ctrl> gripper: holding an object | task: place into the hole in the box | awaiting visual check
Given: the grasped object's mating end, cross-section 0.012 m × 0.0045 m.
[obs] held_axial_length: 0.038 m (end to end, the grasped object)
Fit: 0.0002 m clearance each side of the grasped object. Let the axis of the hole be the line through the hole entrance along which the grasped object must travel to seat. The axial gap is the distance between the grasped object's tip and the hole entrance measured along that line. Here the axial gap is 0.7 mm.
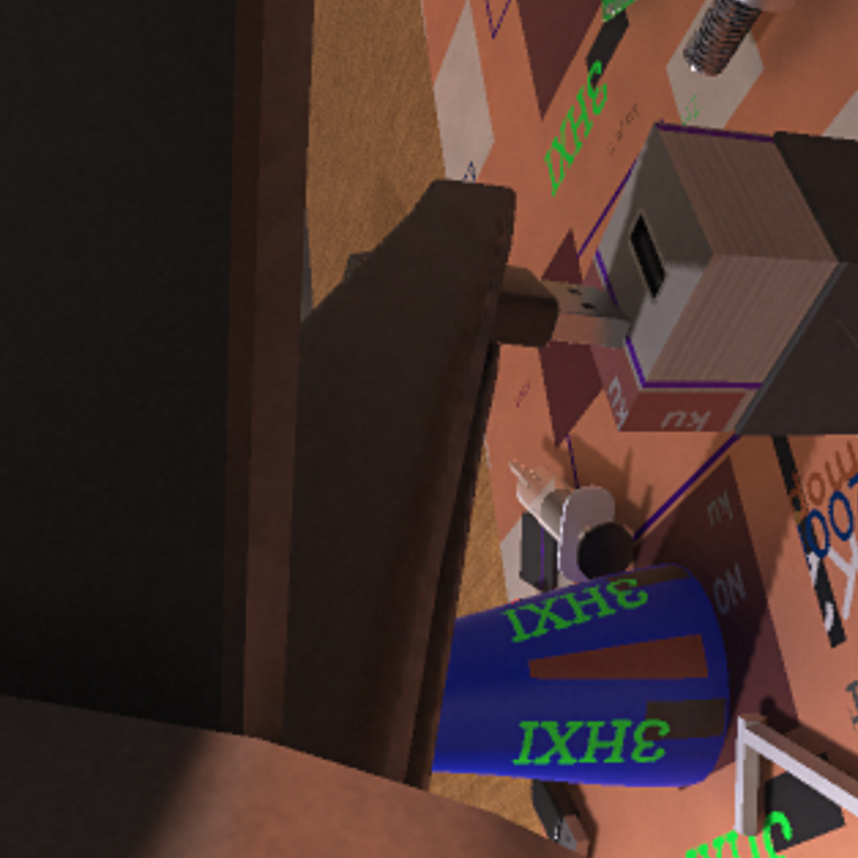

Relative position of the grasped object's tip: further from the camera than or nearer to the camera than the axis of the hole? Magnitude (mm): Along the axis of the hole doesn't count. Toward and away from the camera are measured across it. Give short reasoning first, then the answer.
Tip at (610, 317), hole at (647, 255)
Gap along the axis ≈ 0.7 mm
Pushed straight in, it lands at (615, 317)
Its miss has a component of 29.2 px further from the camera
Scale that way ≈ 3.01 px/mm
Offset = 29.2 / 3.01 = 9.7 mm
Final answer: further, 9.7 mm

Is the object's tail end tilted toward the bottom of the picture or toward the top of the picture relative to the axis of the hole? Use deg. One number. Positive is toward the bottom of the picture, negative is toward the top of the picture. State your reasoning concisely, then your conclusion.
Tip at (610, 317)
10 mm back along its center line: (549, 309)
If it were straight, that would be at (546, 315)
The difference has a component of 6.1 px toward the top of the picture
At about 7.08 px/mm, that's 6.1 / 7.08 = 0.9 mm
Its tail end leans asin(0.9 / 10) = 5° that way, so its tip points toward the bottom of the picture
Final answer: -5

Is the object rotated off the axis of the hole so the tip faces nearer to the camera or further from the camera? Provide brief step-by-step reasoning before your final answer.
Tip at (610, 317)
10 mm back along its center line: (549, 309)
If it were straight, that would be at (546, 315)
The difference has a component of 2.3 px nearer to the camera
At about 2.58 px/mm, that's 2.3 / 2.58 = 0.9 mm
Its tail end leans asin(0.9 / 10) = 5° that way, so its tip points further from the camera
Final answer: further

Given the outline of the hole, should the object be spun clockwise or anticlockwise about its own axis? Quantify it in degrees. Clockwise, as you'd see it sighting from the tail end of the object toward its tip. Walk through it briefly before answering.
Across its tip, its midline runs from (606, 331) to (615, 303)
Matched to the hole, that would run from (604, 328) to (617, 307)
So it's rolled about 23° anticlockwise
Final answer: clockwise, 23 degrees

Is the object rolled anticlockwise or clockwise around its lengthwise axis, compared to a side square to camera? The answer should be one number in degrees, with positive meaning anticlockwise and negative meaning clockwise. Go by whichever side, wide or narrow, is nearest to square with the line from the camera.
-21
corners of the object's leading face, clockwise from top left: (598, 287), (633, 320), (623, 349), (589, 314)
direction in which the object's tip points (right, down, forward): [0.85, 0.14, 0.50]
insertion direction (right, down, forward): [0.90, 0.05, 0.42]
